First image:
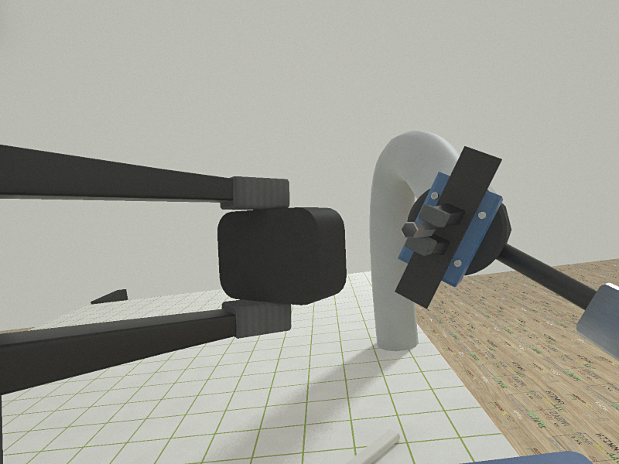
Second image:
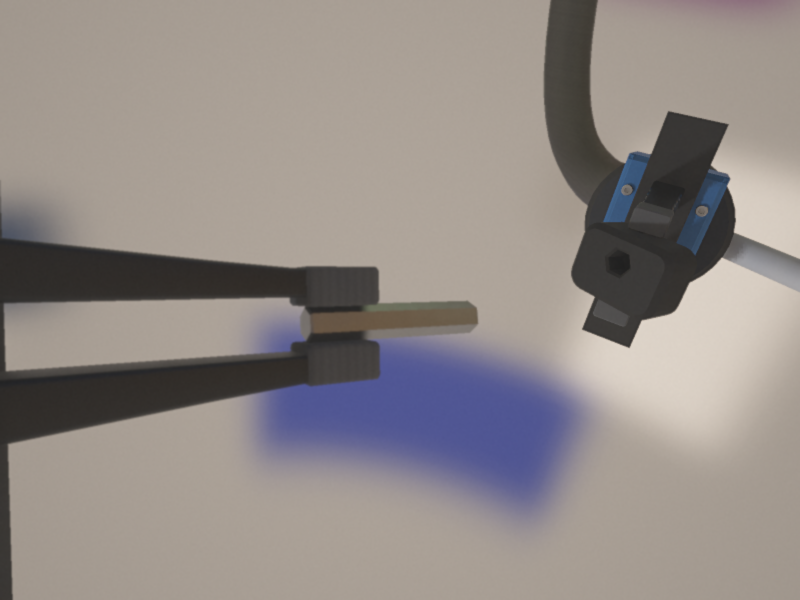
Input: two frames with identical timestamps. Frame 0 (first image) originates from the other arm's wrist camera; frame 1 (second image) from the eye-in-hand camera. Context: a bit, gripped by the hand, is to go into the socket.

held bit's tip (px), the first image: [409, 229]
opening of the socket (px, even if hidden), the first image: [298, 260]
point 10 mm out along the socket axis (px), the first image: [315, 257]
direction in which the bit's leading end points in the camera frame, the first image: [-0.46, 0.02, -0.89]
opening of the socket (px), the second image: [617, 262]
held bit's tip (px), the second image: [470, 316]
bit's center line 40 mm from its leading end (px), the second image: [320, 323]
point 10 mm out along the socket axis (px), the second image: [600, 264]
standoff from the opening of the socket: 73.2 mm
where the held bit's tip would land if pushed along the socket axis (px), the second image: [634, 290]
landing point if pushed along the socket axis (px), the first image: [323, 240]

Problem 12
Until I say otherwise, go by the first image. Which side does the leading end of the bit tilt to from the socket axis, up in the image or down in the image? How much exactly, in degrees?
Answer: up, 0.8 deg

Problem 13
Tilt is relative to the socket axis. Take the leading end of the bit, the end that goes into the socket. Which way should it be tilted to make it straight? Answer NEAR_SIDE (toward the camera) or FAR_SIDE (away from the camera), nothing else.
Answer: FAR_SIDE

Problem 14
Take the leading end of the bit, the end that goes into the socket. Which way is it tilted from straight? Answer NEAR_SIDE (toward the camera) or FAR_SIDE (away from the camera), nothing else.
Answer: NEAR_SIDE

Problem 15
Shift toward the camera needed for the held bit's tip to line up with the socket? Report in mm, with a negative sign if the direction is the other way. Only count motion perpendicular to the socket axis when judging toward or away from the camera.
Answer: -9.8

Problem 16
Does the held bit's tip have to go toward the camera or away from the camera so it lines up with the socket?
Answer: away
